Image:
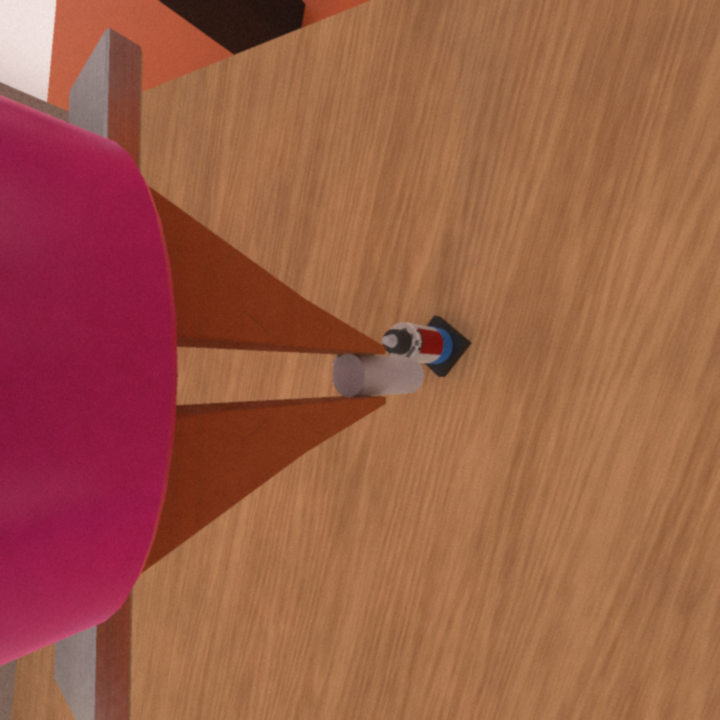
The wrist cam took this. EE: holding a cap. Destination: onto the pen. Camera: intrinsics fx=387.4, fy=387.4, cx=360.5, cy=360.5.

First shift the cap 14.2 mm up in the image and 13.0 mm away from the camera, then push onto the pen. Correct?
Yes. It's already straight, so go ahead.
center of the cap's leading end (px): (408, 375)
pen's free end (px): (385, 340)
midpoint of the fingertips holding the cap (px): (372, 375)
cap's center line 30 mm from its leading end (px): (362, 375)
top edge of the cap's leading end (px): (409, 357)
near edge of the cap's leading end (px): (424, 376)
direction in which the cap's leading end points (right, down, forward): [0.64, 0.03, 0.76]
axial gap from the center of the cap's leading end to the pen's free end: 0.3 mm
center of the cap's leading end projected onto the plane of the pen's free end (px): (409, 375)
